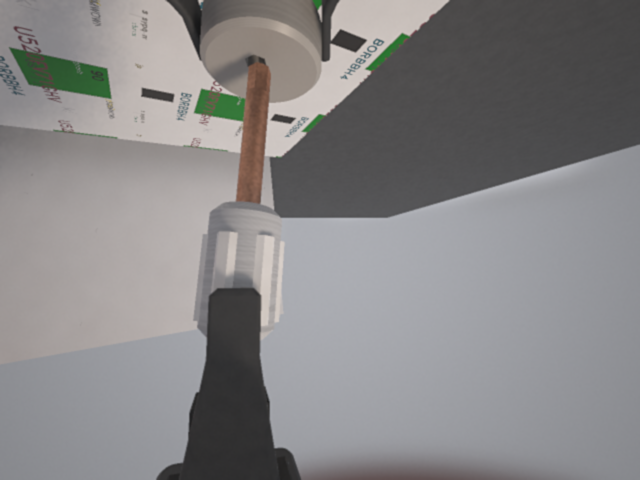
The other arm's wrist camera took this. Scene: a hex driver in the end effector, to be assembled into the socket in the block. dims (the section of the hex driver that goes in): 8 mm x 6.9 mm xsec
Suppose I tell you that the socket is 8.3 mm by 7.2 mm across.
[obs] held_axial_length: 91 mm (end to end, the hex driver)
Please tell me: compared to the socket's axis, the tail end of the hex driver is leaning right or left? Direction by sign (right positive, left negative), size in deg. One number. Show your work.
Tip at (260, 69)
50 mm back along its center line: (247, 207)
If it were straight, that would be at (256, 208)
The difference has a component of 8.8 px left
At about 3.12 px/mm, that's 8.8 / 3.12 = 2.8 mm
Its tail end leans asin(2.8 / 50) = 3° that way, so its tip points right
Answer: -3
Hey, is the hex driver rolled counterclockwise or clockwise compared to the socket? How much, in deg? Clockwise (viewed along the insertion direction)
5 degrees counterclockwise
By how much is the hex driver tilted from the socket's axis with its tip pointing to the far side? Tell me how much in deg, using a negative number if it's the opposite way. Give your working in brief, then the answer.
If it were straight, the hex driver would be seen about 54° from end-on
It's seen about 53° from end-on
Its tail end leans 54 - 53 = 1° to the near side, so its tip points to the far side
Answer: 1
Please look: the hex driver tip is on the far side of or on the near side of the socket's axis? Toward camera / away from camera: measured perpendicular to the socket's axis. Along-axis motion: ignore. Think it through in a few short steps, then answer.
Tip at (260, 69), socket at (256, 62)
Gap along the axis ≈ 4.9 mm
Pushed straight in, it lands at (260, 56)
Its miss has a component of 7.0 px to the near side
Scale that way ≈ 1.96 px/mm
Offset = 7.0 / 1.96 = 3.6 mm
Answer: near side
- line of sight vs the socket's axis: 53 degrees
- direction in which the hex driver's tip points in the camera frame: [0.05, -0.99, 0.15]
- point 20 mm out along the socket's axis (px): (254, 114)
